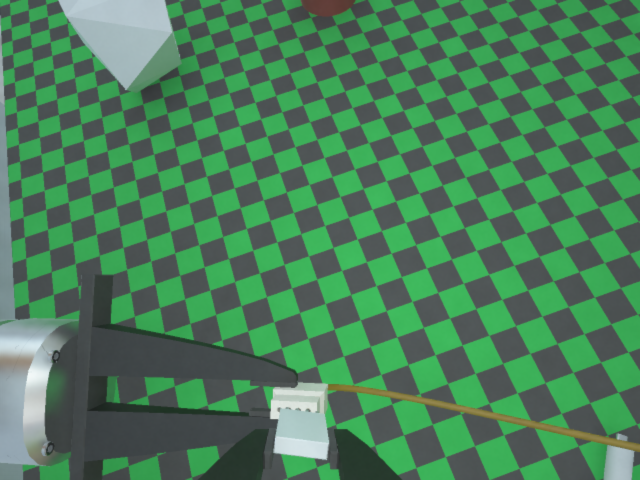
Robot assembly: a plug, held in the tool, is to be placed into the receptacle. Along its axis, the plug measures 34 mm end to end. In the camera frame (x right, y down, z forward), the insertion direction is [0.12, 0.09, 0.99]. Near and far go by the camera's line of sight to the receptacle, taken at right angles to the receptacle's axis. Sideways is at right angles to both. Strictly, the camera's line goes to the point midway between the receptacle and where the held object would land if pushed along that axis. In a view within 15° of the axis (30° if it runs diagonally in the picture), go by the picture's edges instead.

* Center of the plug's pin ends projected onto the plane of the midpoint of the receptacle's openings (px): (303,406)
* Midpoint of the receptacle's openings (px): (293,410)
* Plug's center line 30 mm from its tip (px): (301,442)
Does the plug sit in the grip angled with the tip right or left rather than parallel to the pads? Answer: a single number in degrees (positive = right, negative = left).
0
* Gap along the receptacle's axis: 4.7 mm
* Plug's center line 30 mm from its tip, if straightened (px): (284,442)
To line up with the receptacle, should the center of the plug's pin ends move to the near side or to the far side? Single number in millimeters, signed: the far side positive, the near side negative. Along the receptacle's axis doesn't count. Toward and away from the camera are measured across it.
3.2
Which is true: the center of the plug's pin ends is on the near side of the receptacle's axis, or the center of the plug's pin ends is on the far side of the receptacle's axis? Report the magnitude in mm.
Near side, 3.2 mm
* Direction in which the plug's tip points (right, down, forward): [-0.04, 0.08, 1.00]
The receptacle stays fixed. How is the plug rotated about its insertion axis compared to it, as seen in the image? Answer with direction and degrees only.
clockwise 7 degrees
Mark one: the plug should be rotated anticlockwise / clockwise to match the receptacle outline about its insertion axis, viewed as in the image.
anticlockwise
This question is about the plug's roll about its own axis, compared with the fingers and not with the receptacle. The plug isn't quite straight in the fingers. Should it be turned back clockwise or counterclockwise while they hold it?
It should be turned back counterclockwise, 7 degrees.
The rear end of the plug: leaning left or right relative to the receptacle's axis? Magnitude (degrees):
Right, 8°
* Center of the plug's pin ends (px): (301,410)
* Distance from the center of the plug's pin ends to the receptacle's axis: 4.0 mm
